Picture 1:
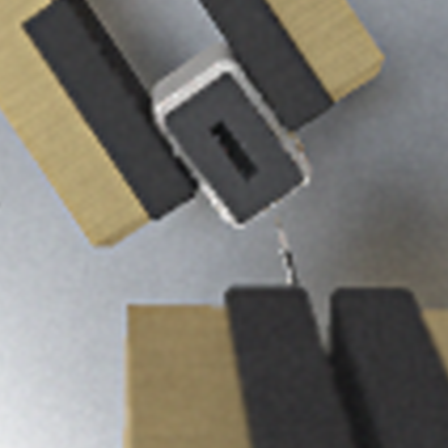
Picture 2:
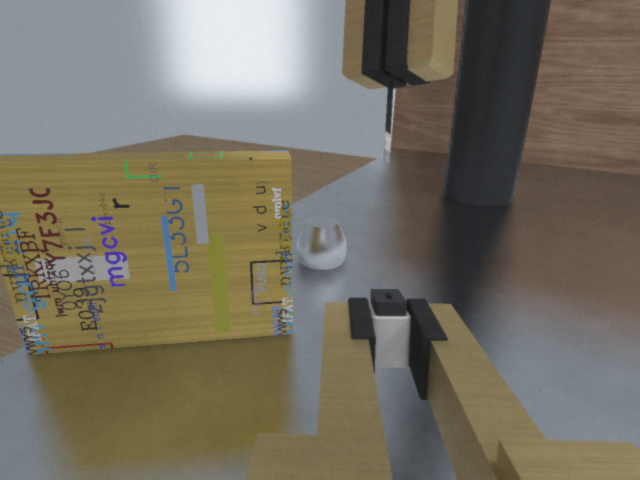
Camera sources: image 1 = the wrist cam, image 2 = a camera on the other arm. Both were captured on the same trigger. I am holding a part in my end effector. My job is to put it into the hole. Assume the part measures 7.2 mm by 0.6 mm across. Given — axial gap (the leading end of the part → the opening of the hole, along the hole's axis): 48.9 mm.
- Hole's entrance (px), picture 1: [234, 151]
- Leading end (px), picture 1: [284, 248]
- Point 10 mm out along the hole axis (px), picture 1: [239, 166]
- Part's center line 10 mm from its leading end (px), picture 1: [294, 282]
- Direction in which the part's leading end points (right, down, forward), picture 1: [0.03, -0.22, 0.98]
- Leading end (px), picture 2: [386, 161]
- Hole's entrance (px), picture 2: [387, 295]
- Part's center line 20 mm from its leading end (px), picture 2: [389, 104]
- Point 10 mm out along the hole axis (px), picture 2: [388, 269]
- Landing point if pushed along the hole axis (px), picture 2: [382, 293]
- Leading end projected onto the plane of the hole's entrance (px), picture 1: [253, 158]

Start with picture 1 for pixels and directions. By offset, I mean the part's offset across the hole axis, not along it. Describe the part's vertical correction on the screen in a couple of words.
Move it up

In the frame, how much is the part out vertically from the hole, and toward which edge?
0.9 mm, toward the bottom edge

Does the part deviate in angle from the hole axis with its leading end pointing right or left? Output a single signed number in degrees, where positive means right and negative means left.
-1

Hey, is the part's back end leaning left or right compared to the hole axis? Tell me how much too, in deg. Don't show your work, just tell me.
1 degree right

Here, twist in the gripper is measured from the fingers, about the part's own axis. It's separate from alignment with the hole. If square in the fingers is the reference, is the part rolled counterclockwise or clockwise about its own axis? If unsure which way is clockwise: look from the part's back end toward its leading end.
Counterclockwise

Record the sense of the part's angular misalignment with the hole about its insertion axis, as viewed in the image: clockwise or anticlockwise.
clockwise

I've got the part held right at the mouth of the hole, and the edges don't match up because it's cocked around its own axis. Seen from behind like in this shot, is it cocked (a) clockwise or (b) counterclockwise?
a

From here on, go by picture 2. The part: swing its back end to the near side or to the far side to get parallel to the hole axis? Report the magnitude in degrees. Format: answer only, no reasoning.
5 degrees to the near side

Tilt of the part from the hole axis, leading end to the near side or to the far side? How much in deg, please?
5 degrees to the near side

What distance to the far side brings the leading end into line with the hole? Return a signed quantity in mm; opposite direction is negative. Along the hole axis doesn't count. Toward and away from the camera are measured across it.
-1.9
